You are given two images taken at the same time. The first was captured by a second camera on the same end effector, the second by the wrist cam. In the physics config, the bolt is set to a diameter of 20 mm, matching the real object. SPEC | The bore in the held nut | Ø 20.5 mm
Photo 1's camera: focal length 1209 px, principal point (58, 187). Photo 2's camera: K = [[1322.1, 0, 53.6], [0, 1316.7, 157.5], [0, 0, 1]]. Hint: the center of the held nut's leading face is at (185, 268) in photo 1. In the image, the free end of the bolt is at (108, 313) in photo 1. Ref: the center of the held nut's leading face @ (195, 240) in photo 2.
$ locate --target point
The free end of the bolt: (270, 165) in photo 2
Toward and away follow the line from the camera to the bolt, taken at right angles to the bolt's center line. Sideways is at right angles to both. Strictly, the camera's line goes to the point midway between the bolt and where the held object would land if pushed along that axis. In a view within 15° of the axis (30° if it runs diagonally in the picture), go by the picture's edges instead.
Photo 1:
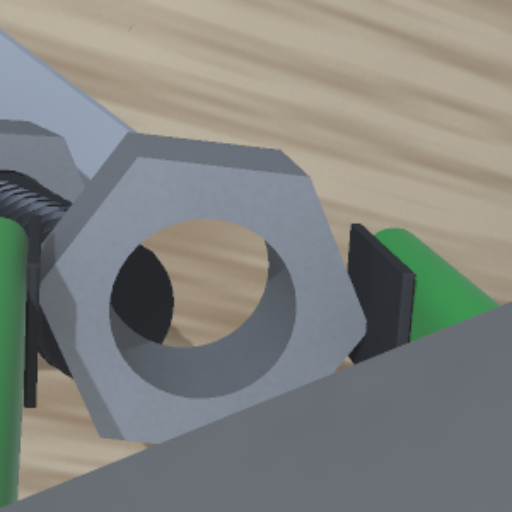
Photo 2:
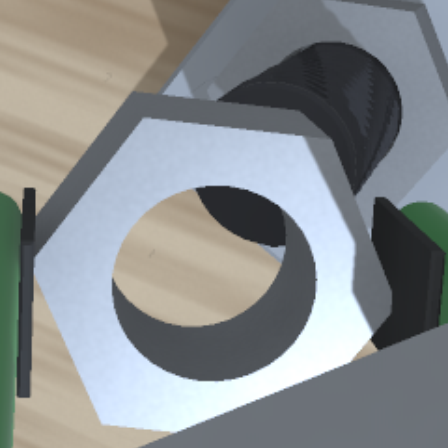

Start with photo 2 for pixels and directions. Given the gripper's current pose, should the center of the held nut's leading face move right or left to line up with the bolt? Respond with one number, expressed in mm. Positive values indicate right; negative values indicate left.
6.7

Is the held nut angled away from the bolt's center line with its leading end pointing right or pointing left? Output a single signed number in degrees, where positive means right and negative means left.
-21

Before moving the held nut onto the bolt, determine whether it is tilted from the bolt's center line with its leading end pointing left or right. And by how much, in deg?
21° left

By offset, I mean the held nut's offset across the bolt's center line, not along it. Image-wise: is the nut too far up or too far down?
Too far down

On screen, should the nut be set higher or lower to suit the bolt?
higher

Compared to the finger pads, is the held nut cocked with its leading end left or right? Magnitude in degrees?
0°
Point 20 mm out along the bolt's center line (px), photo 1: (179, 366)
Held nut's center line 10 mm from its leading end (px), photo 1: (195, 291)
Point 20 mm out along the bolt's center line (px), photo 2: (231, 201)
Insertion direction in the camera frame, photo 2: [0.35, -0.18, 0.92]
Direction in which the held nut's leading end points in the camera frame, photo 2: [-0.01, -0.20, 0.98]
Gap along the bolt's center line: 7.9 mm
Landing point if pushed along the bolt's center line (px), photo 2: (211, 224)
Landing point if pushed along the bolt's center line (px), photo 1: (157, 251)
